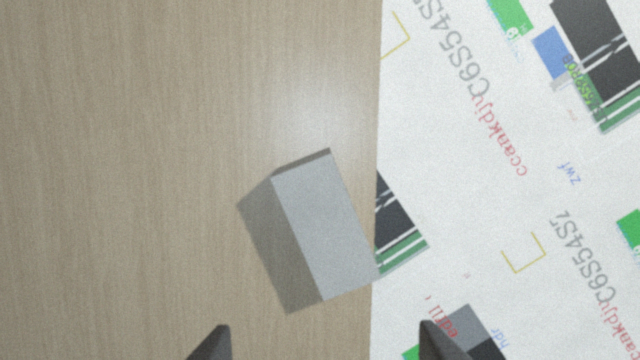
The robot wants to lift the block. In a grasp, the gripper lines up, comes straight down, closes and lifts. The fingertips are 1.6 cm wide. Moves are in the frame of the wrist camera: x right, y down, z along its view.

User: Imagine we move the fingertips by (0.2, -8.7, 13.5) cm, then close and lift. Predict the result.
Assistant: The fingers miss it, and close on air.

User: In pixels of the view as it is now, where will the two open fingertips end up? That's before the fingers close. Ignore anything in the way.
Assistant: (278, 128) and (373, 126)

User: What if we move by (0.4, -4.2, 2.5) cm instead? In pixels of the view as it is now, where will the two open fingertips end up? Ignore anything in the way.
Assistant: (255, 210) and (413, 206)
